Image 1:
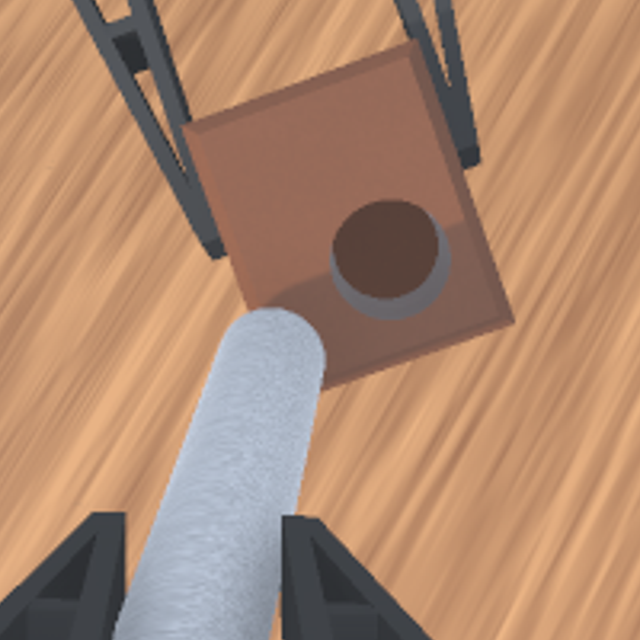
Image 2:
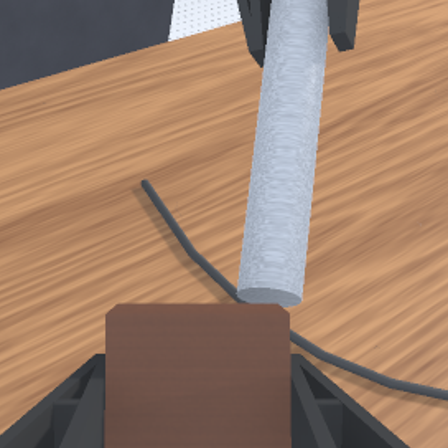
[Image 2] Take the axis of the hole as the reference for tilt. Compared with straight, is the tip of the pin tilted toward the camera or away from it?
The tip is tilted 12° toward the camera.

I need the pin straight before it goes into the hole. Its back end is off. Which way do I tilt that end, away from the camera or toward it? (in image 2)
Toward the camera.

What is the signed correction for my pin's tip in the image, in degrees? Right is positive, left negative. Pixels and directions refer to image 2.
7°

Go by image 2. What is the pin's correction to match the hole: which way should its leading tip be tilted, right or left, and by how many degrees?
Right, 7 degrees

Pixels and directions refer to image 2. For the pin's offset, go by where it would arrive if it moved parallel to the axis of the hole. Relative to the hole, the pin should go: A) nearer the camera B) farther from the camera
A

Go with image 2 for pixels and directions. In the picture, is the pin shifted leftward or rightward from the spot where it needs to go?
It's shifted rightward.
